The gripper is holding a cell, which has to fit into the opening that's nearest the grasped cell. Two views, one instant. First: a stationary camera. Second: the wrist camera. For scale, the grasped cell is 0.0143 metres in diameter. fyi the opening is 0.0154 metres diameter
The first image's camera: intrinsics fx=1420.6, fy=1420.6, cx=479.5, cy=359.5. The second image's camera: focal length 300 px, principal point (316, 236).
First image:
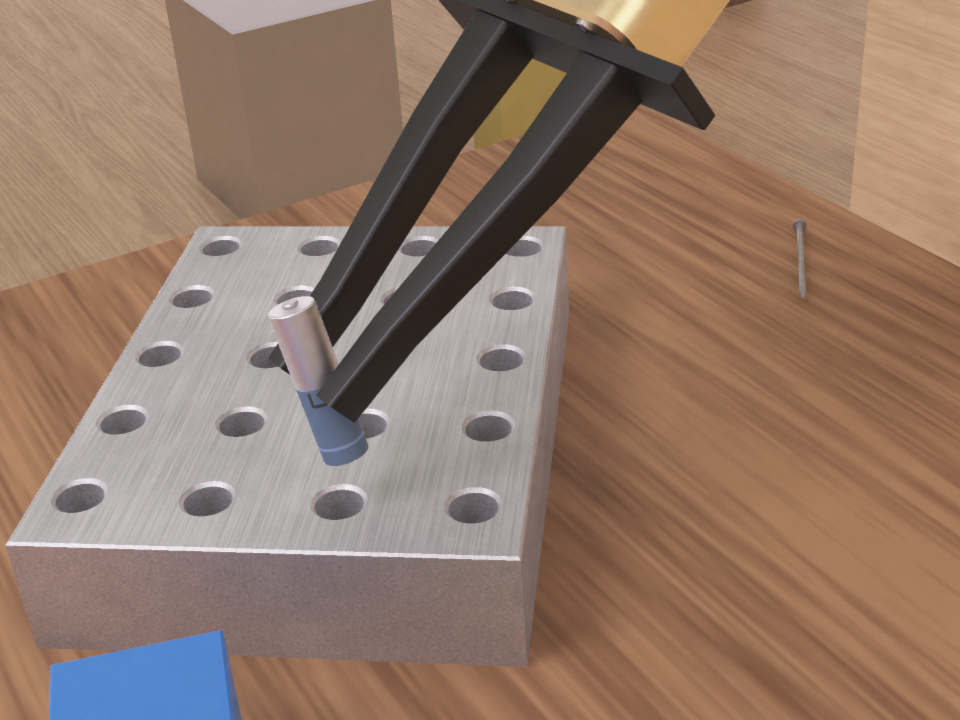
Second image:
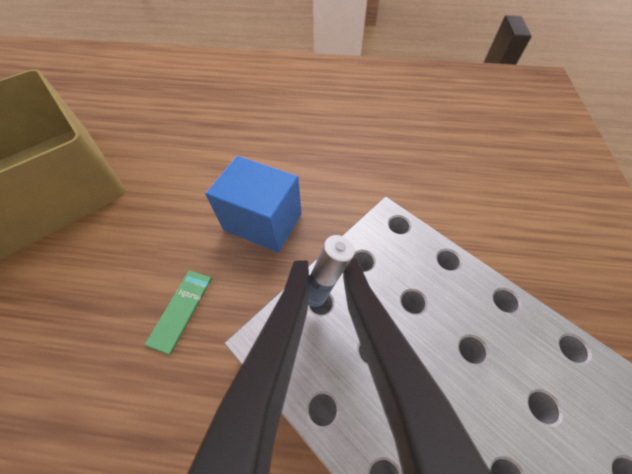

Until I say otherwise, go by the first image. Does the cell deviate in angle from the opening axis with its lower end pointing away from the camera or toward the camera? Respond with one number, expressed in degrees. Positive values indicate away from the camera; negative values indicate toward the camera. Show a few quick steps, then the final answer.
If it were straight, the cell would be seen about 54° from end-on
It's seen about 65° from end-on
Its rear end leans 65 - 54 = 11° away from the camera, so its lower end points toward the camera
=> -11
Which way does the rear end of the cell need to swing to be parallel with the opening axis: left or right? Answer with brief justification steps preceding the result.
Lower end at (346, 454)
50 mm back along its center line: (290, 306)
If it were straight, that would be at (327, 311)
The difference has a component of 35.6 px left
At about 3.53 px/mm, that's 35.6 / 3.53 = 10.1 mm
Its rear end leans asin(10.1 / 50) = 12° that way, so its lower end points right
=> Right
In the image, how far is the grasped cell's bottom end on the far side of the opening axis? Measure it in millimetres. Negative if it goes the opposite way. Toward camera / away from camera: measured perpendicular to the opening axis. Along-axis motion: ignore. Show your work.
The first image: lower end at (346, 454), opening at (338, 501)
The second image: lower end at (313, 295), opening at (320, 302)
Let g be the gap along the axis, d the offset away from the first image's camera, and s the offset to the right in the first image
s ≈ 4.3 mm
In the first image it looks 13.8 mm out along the axis: 0.79 g + 0.61 d = 13.8
In the second image it looks -4.1 mm across the axis (right is positive): 0.89 d - 0.46 s = -4.1
Solving: g = 19.3 mm, d = -2.4 mm
=> -2.4
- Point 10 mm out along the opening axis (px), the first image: (335, 475)
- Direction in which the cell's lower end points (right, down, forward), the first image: [0.28, 0.88, 0.39]
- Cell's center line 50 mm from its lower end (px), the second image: (339, 247)
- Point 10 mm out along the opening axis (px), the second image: (320, 296)
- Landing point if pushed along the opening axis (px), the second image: (314, 306)
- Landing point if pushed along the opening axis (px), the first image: (353, 504)
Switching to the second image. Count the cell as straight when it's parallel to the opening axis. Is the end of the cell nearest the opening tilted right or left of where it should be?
left
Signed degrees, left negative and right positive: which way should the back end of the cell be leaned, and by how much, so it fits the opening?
-15°
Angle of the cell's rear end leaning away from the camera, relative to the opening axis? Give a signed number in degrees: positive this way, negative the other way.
5
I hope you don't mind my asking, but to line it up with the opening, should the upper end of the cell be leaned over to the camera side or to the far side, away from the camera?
Camera side
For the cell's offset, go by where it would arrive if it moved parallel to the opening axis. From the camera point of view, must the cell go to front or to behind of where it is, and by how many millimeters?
To behind, 2.6 mm
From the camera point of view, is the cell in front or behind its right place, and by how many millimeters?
In front, 2.6 mm
